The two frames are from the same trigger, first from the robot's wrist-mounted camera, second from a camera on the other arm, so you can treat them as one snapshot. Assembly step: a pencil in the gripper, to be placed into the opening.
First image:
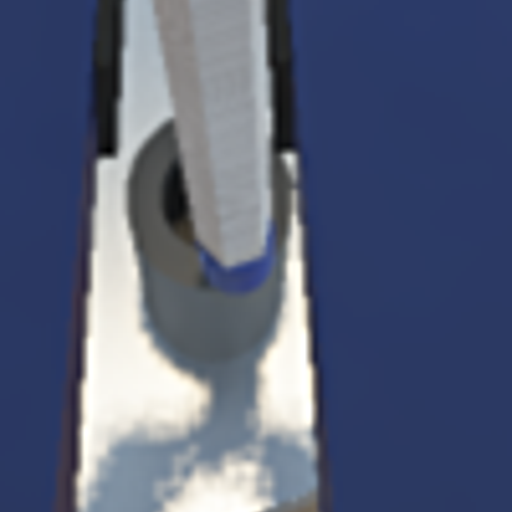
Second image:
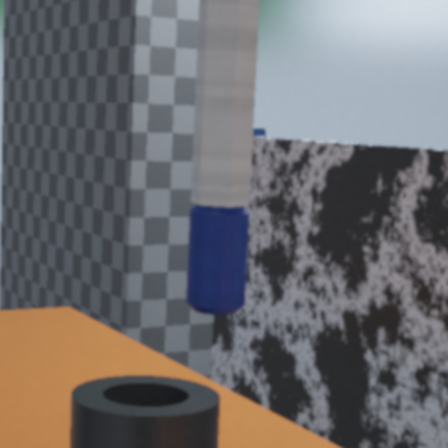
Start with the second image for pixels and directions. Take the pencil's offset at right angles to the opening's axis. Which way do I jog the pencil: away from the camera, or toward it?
toward

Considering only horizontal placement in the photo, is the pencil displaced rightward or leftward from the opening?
It's displaced rightward.

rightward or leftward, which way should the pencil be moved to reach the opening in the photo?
leftward
